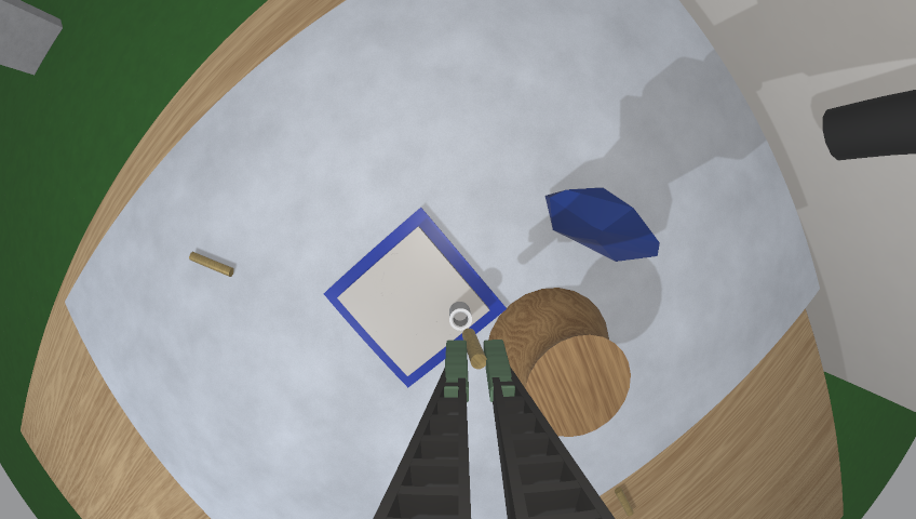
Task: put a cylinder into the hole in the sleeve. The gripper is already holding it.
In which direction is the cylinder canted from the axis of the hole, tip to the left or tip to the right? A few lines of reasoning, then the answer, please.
Tip at [468, 334]
30 mm back along its center line: [476, 354]
If it were straight, that would be at [472, 354]
The difference has a component of 3.6 px to the right
At about 2.3 px/mm, that's 3.6 / 2.3 = 1.6 mm
Its tail end leans asin(1.6 / 30) = 3° that way, so its tip points to the left
=> left
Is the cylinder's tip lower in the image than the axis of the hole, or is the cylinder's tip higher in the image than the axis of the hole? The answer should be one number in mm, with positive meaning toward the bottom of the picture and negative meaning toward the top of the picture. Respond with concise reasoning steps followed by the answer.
Tip at [468, 334], hole at [460, 319]
Gap along the axis ≈ 22.7 mm
Pushed straight in, it lands at [466, 323]
Its miss has a component of 3.4 px toward the bottom of the picture
Scale that way ≈ 1.7 px/mm
Offset = 3.4 / 1.7 = 2.0 mm
=> 2.0
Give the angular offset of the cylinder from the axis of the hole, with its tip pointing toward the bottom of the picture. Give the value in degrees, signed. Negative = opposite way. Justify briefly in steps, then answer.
Tip at [468, 334]
30 mm back along its center line: [476, 354]
If it were straight, that would be at [472, 354]
The difference has a component of 0.0 px toward the top of the picture
At about 2.15 px/mm, that's 0.0 / 2.15 = 0.0 mm
Its tail end leans asin(0.0 / 30) = 0° that way
=> 0
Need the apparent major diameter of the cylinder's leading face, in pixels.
13 px
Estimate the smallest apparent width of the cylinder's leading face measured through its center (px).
13 px
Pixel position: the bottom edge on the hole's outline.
[460, 326]
